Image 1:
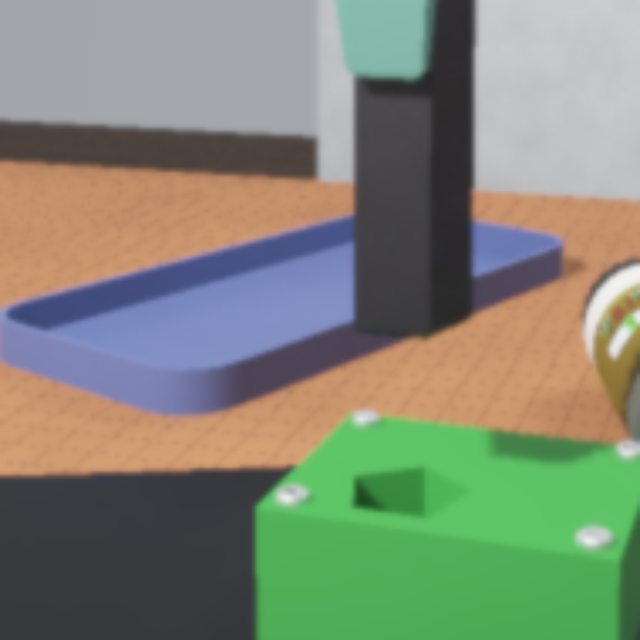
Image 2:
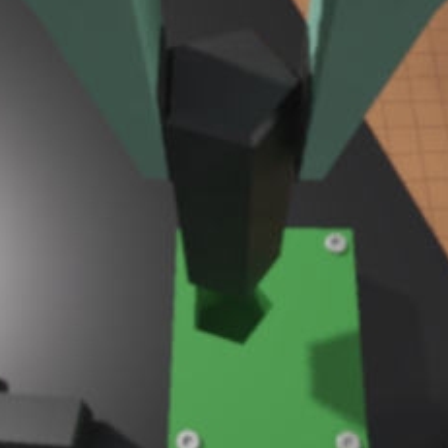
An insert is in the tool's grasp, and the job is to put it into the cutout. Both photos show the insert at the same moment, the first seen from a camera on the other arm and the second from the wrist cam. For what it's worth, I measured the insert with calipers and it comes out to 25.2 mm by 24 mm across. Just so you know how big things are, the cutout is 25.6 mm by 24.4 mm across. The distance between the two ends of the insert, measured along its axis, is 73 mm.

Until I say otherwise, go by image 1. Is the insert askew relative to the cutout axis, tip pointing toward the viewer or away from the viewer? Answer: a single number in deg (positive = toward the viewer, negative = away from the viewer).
0

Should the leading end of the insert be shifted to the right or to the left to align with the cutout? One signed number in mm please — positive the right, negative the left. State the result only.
0.0
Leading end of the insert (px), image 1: (407, 322)
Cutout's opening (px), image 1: (406, 491)
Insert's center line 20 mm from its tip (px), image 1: (407, 226)
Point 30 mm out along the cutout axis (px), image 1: (406, 350)
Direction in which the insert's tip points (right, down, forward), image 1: [-0.01, 0.99, 0.12]
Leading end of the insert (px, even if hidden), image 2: (229, 257)
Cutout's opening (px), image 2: (229, 305)
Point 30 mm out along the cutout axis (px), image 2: (229, 266)
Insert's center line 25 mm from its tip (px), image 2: (229, 213)
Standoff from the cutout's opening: 35.9 mm
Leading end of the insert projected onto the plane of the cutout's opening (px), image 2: (230, 305)
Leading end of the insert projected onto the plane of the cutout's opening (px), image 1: (406, 491)

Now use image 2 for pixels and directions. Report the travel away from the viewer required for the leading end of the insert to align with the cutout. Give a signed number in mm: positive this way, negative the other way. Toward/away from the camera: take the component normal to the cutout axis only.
0.0
